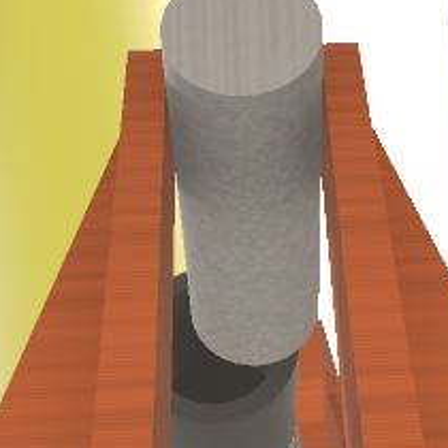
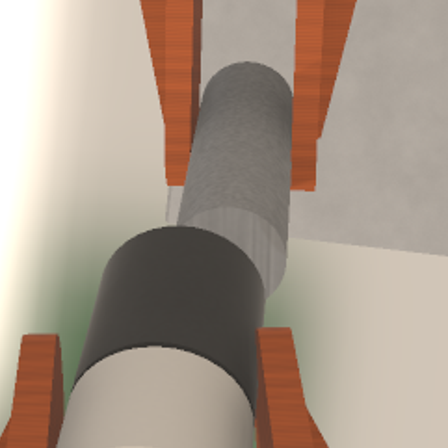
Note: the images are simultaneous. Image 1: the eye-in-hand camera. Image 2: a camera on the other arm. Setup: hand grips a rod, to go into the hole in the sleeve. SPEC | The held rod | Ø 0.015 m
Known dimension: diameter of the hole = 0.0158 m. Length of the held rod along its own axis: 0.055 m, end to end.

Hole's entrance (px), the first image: (214, 341)
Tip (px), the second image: (228, 259)
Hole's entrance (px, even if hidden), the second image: (182, 296)

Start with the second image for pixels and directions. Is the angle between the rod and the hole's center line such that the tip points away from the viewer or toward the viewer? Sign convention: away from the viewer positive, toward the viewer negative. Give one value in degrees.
-4

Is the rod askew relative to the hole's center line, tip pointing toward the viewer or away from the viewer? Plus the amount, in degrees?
4 degrees toward
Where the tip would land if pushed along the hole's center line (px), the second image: (223, 299)
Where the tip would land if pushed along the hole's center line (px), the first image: (256, 338)
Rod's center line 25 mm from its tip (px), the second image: (238, 180)
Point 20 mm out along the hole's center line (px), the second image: (196, 217)
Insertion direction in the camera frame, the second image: [-0.02, 0.54, -0.84]
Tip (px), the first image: (255, 306)
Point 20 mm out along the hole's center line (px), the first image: (209, 272)
